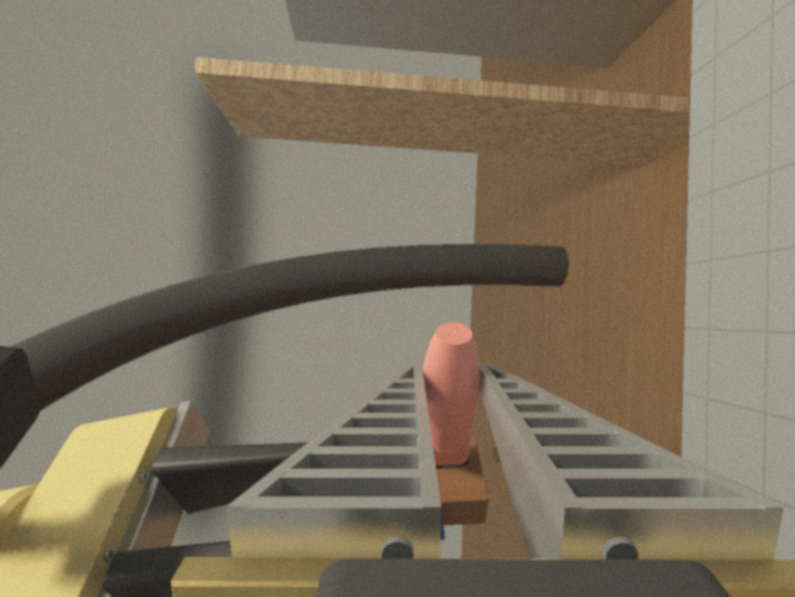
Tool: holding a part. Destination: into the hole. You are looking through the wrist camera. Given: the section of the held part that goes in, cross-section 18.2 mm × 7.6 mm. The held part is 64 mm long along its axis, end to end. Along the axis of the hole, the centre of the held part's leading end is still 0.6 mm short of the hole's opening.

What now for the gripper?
It's lined up and straight, so push it straight in.

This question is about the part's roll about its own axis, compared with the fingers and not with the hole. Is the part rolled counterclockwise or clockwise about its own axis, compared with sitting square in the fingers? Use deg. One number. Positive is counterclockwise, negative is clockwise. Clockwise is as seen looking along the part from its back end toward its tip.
3

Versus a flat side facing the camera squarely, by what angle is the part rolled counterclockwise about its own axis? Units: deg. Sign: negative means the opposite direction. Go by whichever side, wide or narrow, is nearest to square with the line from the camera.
10

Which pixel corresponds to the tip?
[445, 457]

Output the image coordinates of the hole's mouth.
[443, 458]

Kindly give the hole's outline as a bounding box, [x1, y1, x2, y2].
[419, 447, 468, 468]

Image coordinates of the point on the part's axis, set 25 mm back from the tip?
[448, 414]

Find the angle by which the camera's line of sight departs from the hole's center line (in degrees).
37

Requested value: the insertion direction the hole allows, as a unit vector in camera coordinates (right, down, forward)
[0.01, 0.82, 0.57]

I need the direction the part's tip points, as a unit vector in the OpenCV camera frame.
[0.01, 0.82, 0.57]

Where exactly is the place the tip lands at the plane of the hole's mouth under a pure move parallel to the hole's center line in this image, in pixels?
[445, 458]
